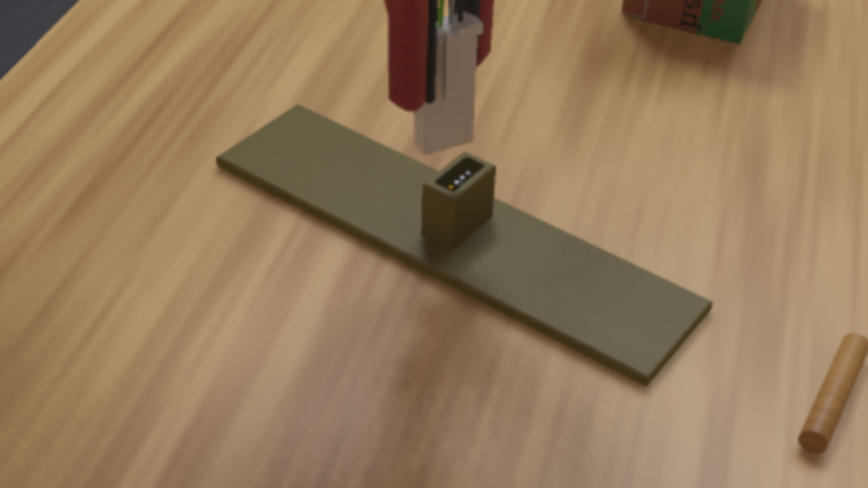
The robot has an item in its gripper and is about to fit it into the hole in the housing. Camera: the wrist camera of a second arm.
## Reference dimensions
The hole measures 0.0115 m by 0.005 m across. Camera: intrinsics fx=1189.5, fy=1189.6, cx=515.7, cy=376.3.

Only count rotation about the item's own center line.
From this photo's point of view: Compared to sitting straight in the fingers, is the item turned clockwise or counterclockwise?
Clockwise
